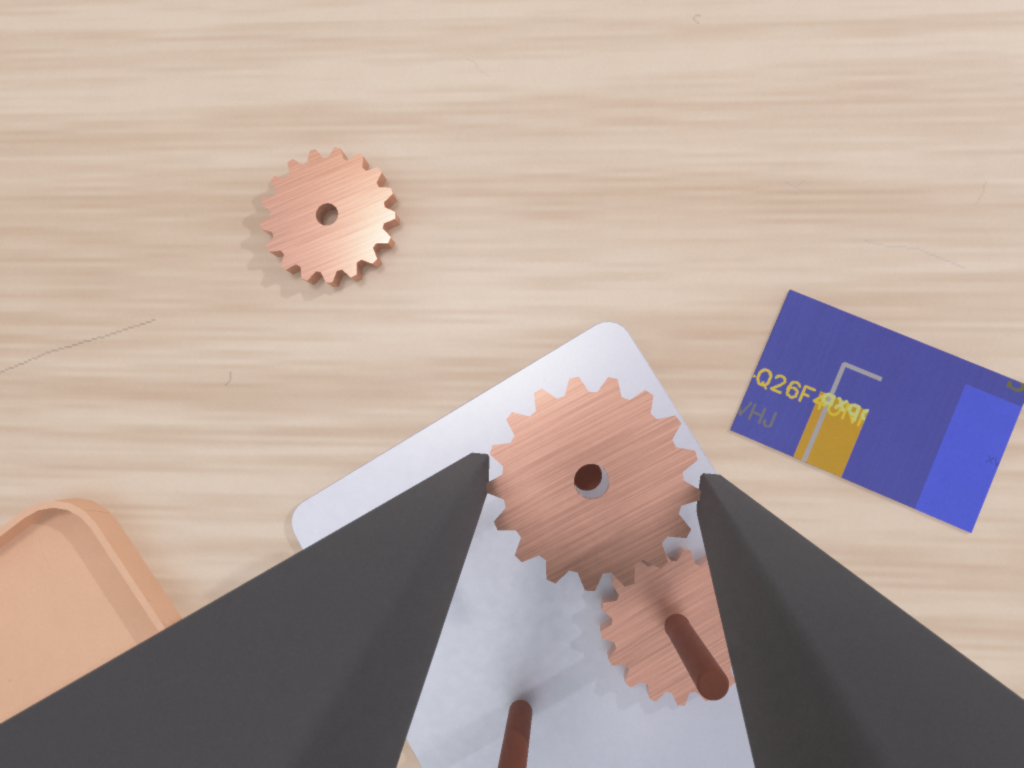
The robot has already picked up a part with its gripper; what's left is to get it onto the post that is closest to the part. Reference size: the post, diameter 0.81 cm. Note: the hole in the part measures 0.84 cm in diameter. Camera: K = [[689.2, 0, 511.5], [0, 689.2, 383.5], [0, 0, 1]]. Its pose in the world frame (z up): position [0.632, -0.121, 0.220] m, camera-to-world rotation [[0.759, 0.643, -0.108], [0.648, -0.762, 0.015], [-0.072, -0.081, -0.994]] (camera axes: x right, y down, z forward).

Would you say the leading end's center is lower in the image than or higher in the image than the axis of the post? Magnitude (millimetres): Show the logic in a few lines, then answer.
Leading end at (591, 480), post at (586, 475)
Gap along the axis ≈ 9.6 mm
Pushed straight on, it lands at (589, 478)
Its miss has a component of 3.1 px down in the image
Scale that way ≈ 3.88 px/mm
Offset = 3.1 / 3.88 = 0.8 mm
Answer: 0.8 mm lower

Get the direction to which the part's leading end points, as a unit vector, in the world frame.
[0.04, 0.00, -1.00]

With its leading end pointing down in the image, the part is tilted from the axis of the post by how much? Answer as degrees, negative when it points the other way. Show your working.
Leading end at (591, 480)
10 mm back along its center line: (591, 482)
If it were straight, that would be at (593, 483)
The difference has a component of 1.0 px up in the image
At about 4.35 px/mm, that's 1.0 / 4.35 = 0.2 mm
Its back end leans asin(0.2 / 10) = 1° that way, so its leading end points down in the image
Answer: 1

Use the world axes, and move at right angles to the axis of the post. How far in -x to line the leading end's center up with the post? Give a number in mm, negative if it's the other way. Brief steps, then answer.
Move right ≈ -0.8 mm, along [0.76, 0.65, 0.00]
Move down in the image ≈ -0.8 mm, along [0.65, -0.76, 0.00]
x: -0.8 × 0.76 + -0.8 × 0.65 = -1.1 mm
Answer: 1.1

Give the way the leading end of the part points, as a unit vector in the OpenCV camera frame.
[0.10, 0.10, 0.99]
